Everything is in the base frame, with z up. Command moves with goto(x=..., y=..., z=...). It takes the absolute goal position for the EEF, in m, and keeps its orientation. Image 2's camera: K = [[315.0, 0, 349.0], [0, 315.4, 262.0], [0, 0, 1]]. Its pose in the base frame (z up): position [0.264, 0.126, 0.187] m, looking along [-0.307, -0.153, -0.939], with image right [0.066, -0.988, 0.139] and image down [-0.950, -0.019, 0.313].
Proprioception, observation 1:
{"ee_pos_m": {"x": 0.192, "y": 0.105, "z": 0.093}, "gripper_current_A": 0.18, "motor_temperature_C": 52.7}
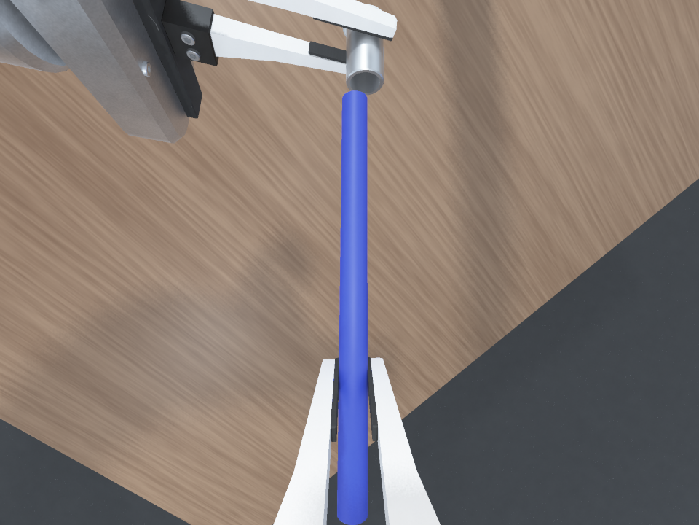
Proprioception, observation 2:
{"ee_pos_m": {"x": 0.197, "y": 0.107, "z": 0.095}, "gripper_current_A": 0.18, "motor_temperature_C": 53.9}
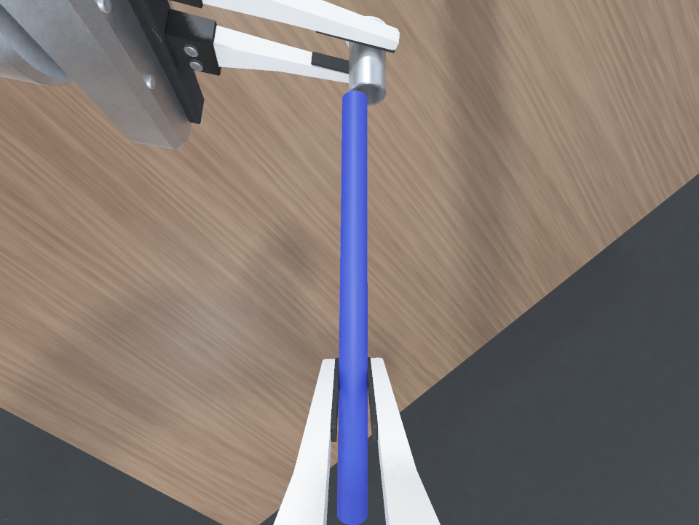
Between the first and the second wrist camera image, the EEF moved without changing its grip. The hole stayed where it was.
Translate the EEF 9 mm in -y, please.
goto(x=0.197, y=0.098, z=0.095)

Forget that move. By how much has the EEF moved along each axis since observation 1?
{"x": 0.005, "y": 0.002, "z": 0.002}
